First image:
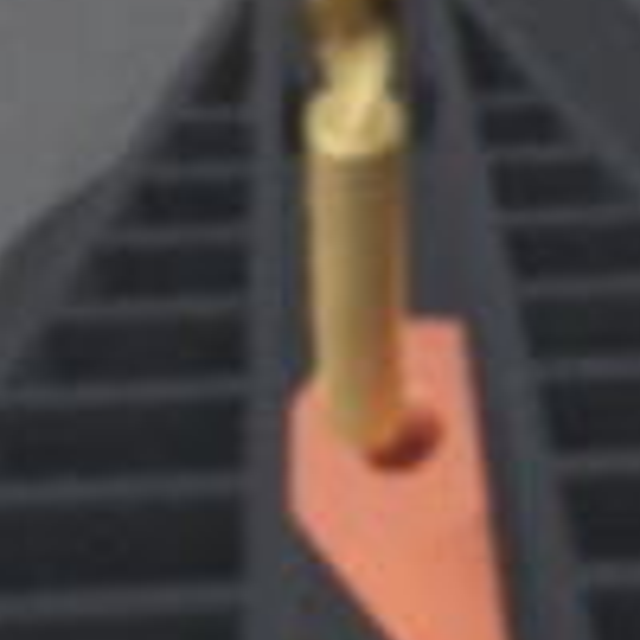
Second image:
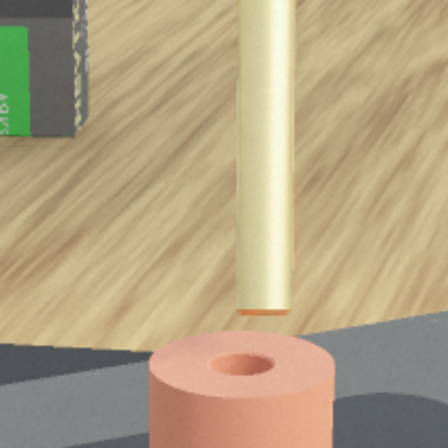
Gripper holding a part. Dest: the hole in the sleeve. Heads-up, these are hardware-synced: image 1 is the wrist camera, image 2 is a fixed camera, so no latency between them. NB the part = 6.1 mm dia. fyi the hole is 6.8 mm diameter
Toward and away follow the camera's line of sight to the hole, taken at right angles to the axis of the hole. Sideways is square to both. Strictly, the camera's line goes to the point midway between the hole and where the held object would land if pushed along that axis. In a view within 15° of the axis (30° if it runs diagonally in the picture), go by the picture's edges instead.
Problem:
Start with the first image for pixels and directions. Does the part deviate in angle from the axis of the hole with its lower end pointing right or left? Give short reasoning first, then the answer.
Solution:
Lower end at (364, 420)
30 mm back along its center line: (355, 157)
If it were straight, that would be at (190, 182)
The difference has a component of 148.0 px right
At about 15.22 px/mm, that's 148.0 / 15.22 = 9.7 mm
Its top leans asin(9.7 / 30) = 19° that way, so its lower end points left
=> Left
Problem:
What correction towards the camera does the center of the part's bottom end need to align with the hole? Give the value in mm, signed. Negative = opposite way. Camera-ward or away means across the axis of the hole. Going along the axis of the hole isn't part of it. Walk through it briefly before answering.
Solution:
The first image: lower end at (364, 420), hole at (402, 433)
The second image: lower end at (263, 315), hole at (241, 363)
Let g be the gap along the axis, d the offset away from the first image's camera, and s the offset to the right in the first image
s ≈ -1.7 mm
In the first image it looks 2.4 mm out along the axis: 0.64 g + 0.77 d = 2.4
In the second image it looks 5.1 mm out along the axis: 0.93 g - 0.18 d + 0.32 s = 5.1
Solving: g = 5.7 mm, d = -1.7 mm
=> -1.7
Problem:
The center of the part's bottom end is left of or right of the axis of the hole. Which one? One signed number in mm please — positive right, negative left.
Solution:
-1.7
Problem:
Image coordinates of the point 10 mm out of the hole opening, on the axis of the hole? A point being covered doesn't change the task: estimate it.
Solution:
(350, 361)
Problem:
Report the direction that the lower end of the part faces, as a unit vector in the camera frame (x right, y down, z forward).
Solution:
[0.01, 0.69, 0.73]
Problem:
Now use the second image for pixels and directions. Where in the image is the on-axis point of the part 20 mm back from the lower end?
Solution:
(265, 127)
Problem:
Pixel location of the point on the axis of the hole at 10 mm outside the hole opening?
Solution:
(242, 275)
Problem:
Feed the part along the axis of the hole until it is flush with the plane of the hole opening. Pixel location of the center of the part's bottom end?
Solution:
(262, 365)
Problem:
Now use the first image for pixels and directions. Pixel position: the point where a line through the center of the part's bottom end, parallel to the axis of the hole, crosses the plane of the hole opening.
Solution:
(393, 461)
